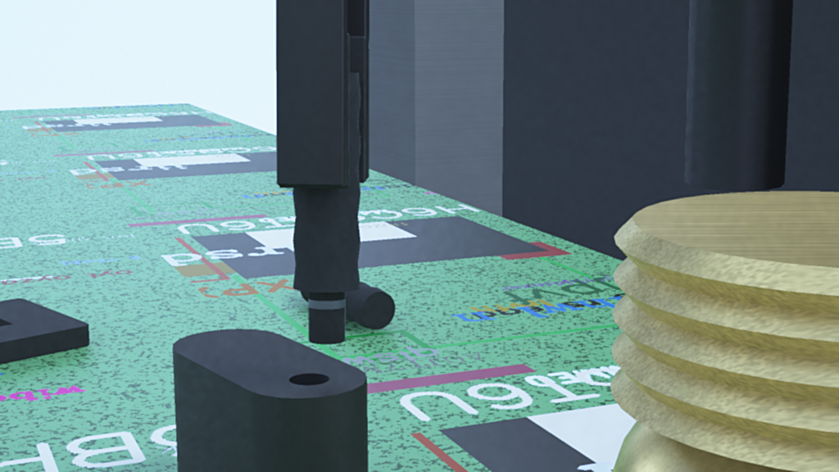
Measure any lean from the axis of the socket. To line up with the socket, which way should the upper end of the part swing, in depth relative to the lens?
Toward the lens
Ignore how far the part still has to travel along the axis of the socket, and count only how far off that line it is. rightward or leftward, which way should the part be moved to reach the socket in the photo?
leftward
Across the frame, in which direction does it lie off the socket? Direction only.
right
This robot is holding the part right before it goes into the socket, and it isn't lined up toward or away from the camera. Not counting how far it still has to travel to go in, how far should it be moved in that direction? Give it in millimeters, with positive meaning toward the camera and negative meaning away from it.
+1.0 mm
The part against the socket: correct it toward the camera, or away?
toward the camera
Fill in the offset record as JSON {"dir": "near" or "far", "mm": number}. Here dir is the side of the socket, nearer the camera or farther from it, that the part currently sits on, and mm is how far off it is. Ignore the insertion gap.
{"dir": "far", "mm": 1.0}
